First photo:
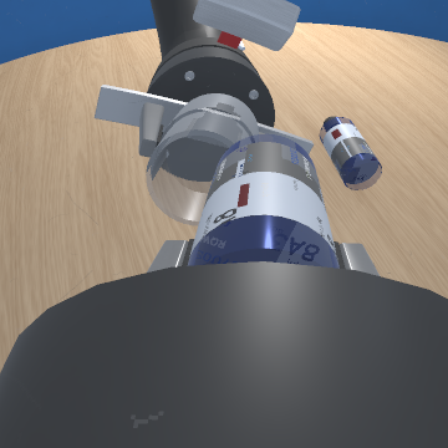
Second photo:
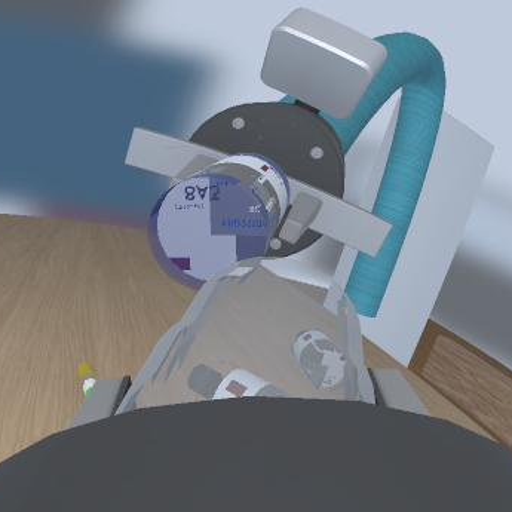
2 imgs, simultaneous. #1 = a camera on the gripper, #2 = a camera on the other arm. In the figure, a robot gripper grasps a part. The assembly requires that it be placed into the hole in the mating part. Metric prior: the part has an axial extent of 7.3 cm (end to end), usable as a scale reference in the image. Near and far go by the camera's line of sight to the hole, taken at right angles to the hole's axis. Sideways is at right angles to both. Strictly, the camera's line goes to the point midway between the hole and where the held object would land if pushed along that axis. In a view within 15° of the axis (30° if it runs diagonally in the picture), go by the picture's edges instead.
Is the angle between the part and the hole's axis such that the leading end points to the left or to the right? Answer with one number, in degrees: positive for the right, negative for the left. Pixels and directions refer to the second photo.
-1
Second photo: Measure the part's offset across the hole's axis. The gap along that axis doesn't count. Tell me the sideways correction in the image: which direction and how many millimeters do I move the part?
Right, 25.4 mm
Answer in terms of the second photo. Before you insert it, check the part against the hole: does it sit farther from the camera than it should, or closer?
Closer
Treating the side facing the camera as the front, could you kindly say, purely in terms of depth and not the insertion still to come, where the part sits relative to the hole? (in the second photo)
In front of it
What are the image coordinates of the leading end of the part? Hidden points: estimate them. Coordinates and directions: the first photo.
(265, 179)
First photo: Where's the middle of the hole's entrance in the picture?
(197, 180)
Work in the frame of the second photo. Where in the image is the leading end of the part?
(203, 238)
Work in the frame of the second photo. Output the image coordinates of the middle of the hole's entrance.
(272, 339)
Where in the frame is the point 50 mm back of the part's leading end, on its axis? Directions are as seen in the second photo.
(242, 198)
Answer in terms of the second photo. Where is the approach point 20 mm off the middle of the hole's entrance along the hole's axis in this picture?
(282, 301)
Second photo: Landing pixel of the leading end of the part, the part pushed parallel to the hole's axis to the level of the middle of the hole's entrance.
(180, 265)
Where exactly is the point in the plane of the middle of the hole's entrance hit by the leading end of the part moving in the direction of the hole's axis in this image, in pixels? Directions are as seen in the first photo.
(265, 157)
